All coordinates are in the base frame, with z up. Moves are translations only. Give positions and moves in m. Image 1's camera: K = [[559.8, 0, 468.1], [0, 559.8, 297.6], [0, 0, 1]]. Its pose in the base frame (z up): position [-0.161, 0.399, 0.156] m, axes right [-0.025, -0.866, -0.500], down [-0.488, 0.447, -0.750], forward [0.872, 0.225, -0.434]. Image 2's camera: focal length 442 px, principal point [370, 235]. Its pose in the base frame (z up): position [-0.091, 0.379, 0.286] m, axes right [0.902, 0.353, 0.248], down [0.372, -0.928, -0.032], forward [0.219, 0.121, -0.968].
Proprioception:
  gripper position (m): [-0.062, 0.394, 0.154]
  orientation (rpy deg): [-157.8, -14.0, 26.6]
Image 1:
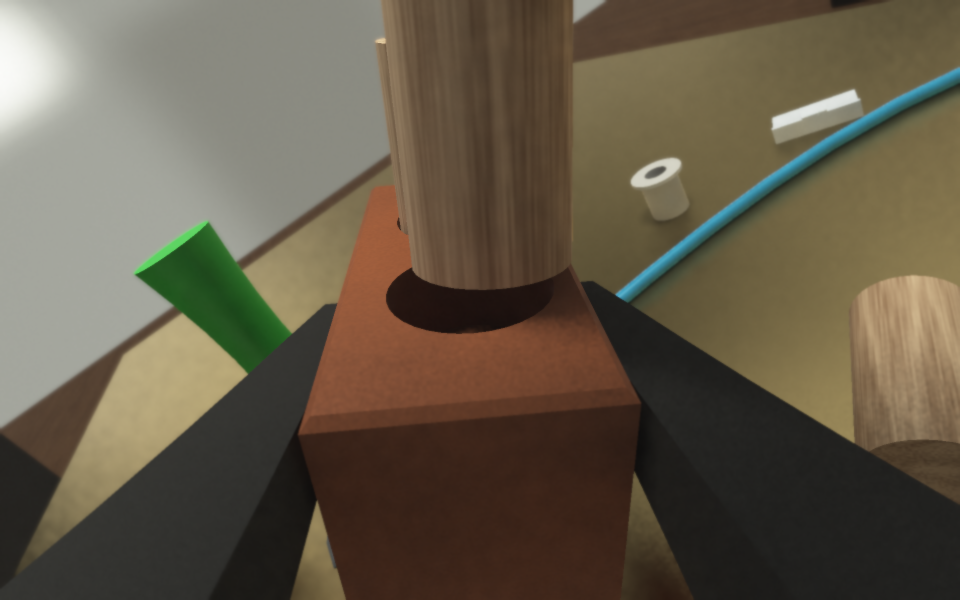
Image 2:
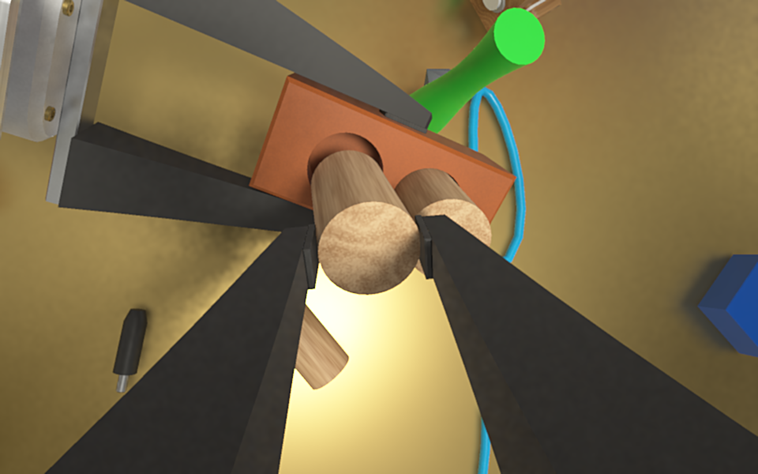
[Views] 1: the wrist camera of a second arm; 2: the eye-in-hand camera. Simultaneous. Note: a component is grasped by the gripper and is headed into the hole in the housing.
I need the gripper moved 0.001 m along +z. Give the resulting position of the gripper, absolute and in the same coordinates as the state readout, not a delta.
[-0.062, 0.394, 0.155]
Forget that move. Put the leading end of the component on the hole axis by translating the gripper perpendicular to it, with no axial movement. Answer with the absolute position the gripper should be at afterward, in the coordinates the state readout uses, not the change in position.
[-0.065, 0.398, 0.156]
